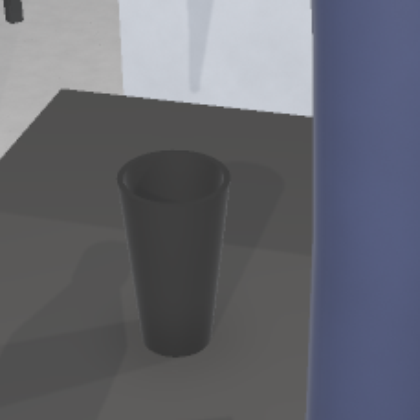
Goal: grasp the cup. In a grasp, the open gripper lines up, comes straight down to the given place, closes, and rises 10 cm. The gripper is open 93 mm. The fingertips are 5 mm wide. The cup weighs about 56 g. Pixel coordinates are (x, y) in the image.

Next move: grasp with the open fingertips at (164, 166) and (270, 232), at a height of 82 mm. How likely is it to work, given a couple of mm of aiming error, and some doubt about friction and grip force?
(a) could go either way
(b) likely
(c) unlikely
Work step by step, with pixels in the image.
Way in: clear.
The fingers overlap it by 26 mm from their tips.
They only catch its edge, so the first finger pushes it aside.
Answer: c
